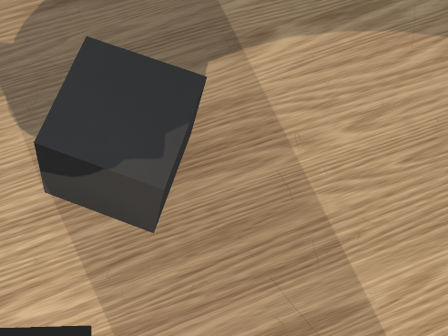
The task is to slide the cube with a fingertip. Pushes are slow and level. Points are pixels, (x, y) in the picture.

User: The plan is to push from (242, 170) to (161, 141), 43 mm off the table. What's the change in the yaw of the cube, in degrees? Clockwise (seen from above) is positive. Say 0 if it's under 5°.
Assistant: 0
